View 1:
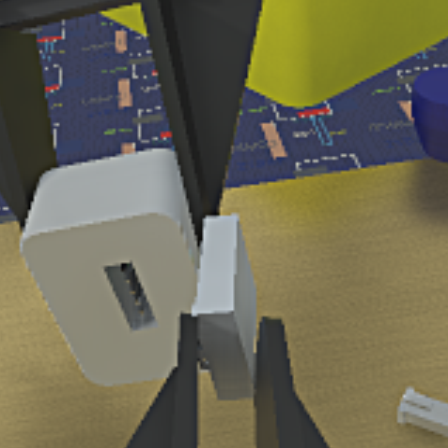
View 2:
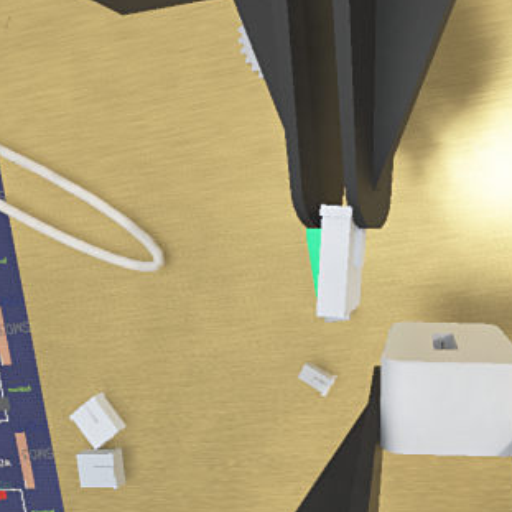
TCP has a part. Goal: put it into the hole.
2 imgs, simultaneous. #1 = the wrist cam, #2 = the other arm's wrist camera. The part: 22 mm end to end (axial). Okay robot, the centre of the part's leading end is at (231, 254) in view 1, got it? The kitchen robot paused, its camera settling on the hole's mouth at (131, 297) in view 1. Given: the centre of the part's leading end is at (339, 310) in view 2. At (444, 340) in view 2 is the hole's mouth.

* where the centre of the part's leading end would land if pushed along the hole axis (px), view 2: (339, 354)
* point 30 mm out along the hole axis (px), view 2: (447, 220)
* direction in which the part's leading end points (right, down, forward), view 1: [0.09, -0.57, 0.82]
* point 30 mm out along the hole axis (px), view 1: (113, 431)
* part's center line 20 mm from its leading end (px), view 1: (226, 347)
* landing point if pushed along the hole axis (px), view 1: (231, 218)
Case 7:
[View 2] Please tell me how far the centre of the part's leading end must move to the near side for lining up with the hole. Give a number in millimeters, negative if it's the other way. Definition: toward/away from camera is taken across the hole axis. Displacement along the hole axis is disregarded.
-14
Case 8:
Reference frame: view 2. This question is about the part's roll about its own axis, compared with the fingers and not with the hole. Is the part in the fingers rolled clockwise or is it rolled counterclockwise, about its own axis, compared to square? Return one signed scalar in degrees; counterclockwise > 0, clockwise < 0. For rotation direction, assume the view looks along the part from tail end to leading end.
15
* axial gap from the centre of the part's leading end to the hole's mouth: 9 mm
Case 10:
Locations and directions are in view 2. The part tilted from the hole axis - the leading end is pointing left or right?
left
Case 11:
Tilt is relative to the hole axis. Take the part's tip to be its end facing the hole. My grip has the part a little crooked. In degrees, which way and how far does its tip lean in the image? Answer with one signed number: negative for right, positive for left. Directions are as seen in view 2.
3°
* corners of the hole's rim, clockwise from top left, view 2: (431, 333), (452, 333), (458, 350), (433, 349)
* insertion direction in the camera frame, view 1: [0.05, -0.56, 0.83]
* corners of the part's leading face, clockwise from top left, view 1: (204, 216), (237, 213), (256, 290), (225, 293)
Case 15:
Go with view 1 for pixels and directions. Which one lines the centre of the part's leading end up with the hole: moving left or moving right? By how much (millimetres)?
left, 17 mm
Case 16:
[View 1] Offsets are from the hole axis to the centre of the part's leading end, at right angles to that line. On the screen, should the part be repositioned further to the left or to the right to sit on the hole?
It should be repositioned further to the left.
